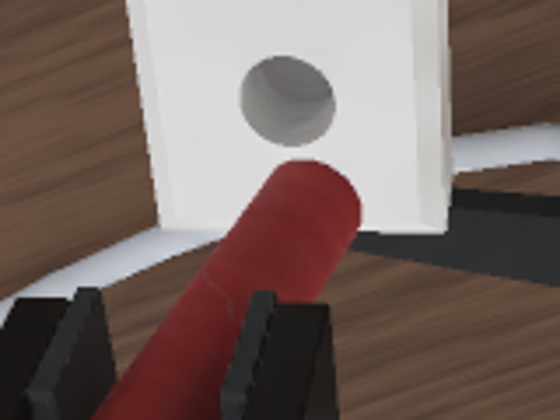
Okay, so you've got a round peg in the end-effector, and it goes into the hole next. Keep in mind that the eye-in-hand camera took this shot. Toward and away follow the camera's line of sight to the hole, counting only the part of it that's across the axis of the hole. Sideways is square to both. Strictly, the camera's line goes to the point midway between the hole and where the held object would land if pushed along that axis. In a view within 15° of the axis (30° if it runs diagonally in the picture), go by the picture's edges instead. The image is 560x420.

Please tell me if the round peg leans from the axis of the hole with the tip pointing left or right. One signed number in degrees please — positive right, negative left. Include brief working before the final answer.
Tip at (318, 196)
30 mm back along its center line: (182, 397)
If it were straight, that would be at (266, 369)
The difference has a component of 70.9 px left
At about 13.11 px/mm, that's 70.9 / 13.11 = 5.4 mm
Its back end leans asin(5.4 / 30) = 10° that way, so its tip points right
Final answer: 10
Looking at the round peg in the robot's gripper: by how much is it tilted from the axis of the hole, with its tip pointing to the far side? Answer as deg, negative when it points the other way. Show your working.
If it were straight, the round peg would be seen about 28° from end-on
It's seen about 40° from end-on
Its back end leans 40 - 28 = 12° to the far side, so its tip points to the near side
Final answer: -12
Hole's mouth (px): (287, 102)
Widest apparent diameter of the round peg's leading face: 79 px
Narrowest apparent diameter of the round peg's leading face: 59 px
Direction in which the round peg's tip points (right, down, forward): [0.24, -0.64, 0.73]
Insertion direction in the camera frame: [0.00, -0.57, 0.82]
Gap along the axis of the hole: 17.9 mm
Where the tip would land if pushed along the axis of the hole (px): (342, 119)
